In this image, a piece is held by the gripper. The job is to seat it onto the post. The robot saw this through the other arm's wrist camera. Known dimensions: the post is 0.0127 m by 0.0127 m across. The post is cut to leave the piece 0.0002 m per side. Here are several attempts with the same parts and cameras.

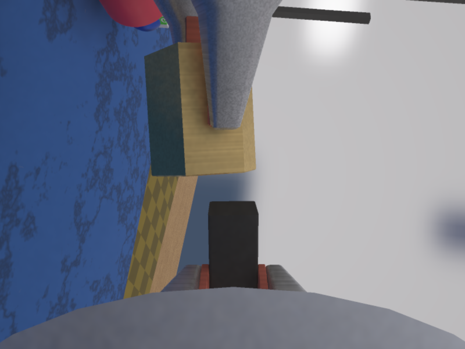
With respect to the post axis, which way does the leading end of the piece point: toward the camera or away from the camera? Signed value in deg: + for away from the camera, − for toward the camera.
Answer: -9
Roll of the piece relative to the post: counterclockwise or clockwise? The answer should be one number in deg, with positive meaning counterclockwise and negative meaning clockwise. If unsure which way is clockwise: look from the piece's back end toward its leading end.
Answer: 14
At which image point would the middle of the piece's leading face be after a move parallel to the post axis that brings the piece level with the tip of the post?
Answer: (206, 208)
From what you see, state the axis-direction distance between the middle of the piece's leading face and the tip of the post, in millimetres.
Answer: 9.5 mm

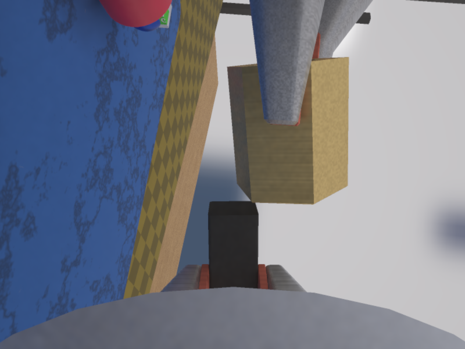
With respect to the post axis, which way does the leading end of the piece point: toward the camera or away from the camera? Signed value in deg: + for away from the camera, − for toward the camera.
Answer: 6
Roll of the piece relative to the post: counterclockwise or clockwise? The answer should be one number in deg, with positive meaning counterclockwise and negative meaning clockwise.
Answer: -18
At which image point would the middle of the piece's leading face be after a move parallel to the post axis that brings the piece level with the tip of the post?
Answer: (289, 212)
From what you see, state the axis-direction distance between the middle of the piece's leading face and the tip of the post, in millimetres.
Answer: 7.0 mm

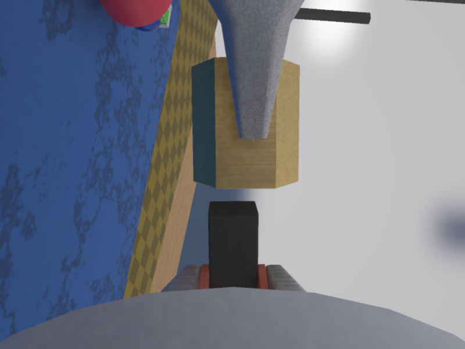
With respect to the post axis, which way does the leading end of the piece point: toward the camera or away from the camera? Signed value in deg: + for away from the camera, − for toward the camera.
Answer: -5
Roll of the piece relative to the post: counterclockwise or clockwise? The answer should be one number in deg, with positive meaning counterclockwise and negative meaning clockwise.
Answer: -3
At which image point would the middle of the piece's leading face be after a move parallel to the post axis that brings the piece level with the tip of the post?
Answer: (245, 207)
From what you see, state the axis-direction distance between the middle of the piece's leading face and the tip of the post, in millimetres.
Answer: 6.9 mm

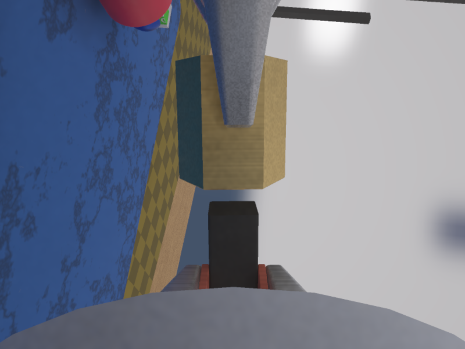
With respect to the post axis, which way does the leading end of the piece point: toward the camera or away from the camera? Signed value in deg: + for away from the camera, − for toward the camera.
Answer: 0
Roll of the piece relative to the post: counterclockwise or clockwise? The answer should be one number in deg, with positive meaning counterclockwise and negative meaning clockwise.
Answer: 0
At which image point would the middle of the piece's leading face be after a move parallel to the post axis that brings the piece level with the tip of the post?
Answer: (232, 207)
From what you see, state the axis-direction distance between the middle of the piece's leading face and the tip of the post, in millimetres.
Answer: 7.9 mm

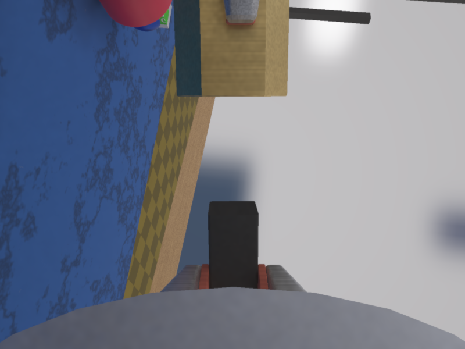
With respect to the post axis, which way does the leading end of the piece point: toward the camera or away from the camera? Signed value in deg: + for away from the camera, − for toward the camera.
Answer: 0
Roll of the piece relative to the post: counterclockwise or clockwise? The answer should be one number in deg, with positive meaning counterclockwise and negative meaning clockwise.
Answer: 0
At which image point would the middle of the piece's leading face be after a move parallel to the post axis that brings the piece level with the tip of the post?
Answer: (232, 207)
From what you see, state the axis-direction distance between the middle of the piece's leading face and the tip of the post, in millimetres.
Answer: 28.8 mm

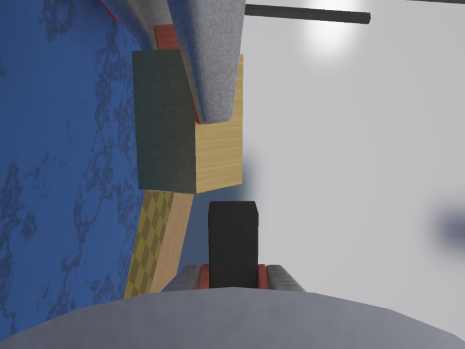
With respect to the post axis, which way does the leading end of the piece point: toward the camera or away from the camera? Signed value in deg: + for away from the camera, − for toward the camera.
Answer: 0
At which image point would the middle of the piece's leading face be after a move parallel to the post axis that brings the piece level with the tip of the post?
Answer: (189, 213)
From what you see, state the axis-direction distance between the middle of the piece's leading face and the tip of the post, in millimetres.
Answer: 8.5 mm
